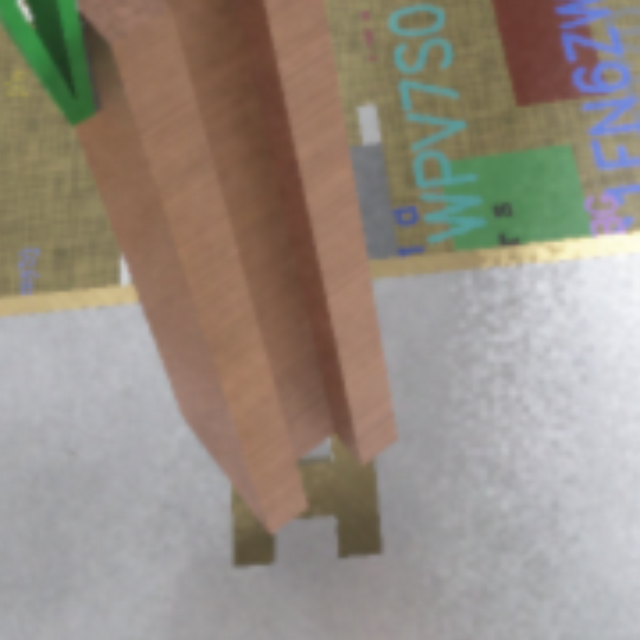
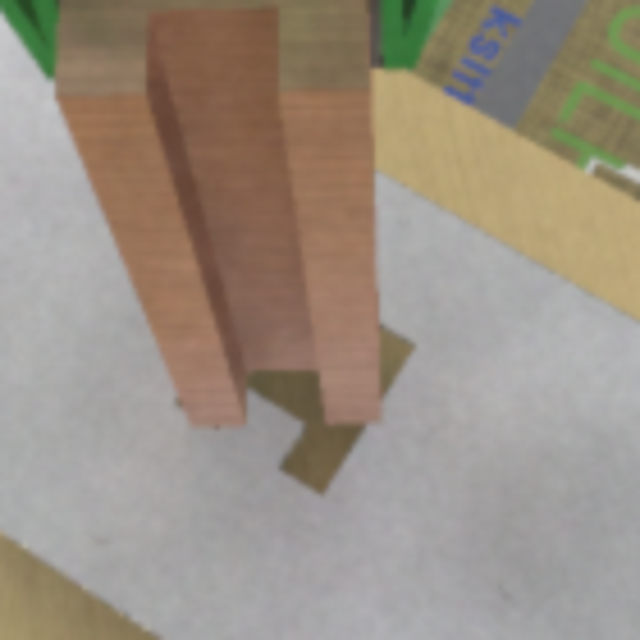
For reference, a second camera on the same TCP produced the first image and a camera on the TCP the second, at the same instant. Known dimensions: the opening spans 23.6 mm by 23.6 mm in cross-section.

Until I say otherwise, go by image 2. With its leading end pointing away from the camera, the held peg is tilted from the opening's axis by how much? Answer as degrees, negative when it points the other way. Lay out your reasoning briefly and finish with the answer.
Leading end at [285, 331]
50 mm back along its center line: [261, 199]
If it were straight, that would be at [256, 195]
The difference has a component of 4.9 px toward the camera
At about 9.22 px/mm, that's 4.9 / 9.22 = 0.5 mm
Its upper end leans asin(0.5 / 50) = 1° that way, so its leading end points away from the camera
Final answer: 1
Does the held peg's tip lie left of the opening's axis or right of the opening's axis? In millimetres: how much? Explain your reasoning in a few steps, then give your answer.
Leading end at [285, 331], opening at [295, 373]
Gap along the axis ≈ 19.8 mm
Pushed straight in, it lands at [294, 373]
Its miss has a component of 0.8 px left
Scale that way ≈ 7.51 px/mm
Offset = 0.8 / 7.51 = 0.1 mm
Final answer: 0.1 mm left
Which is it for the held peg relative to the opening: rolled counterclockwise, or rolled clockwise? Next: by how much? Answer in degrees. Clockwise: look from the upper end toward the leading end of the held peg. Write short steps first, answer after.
Across its leading end, its midline runs from [192, 334] to [379, 329]
Matched to the opening, that would run from [208, 284] to [365, 380]
So it's rolled about 33° counterclockwise
Final answer: 33° counterclockwise
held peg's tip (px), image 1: [289, 429]
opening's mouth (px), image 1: [302, 488]
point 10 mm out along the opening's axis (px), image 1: [295, 459]
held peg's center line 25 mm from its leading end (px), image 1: [265, 343]
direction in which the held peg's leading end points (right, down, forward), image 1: [0.13, 0.68, 0.72]
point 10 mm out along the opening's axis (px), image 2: [291, 353]
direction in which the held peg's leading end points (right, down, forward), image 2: [0.01, 0.43, 0.90]
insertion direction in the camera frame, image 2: [0.02, 0.44, 0.90]
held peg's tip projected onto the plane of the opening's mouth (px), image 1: [303, 488]
